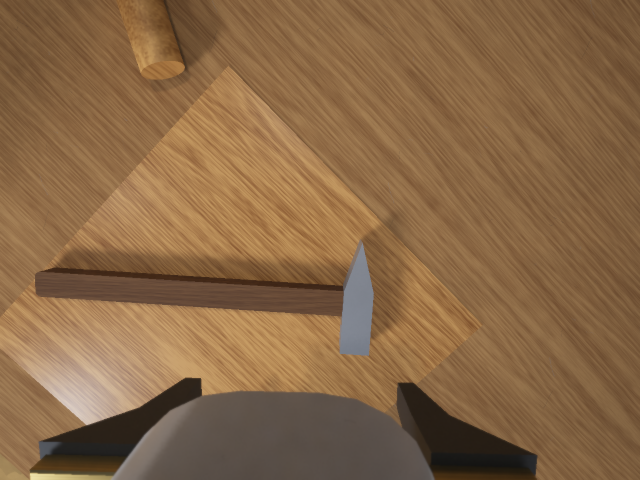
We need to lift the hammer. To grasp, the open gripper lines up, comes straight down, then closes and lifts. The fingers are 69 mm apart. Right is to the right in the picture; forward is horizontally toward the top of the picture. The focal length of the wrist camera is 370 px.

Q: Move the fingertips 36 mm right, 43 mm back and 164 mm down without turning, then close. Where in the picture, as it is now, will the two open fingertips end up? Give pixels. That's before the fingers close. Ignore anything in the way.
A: (318, 332) and (403, 334)

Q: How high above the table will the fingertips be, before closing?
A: 5 mm

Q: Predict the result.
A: It's held firmly, and lifts cleanly.
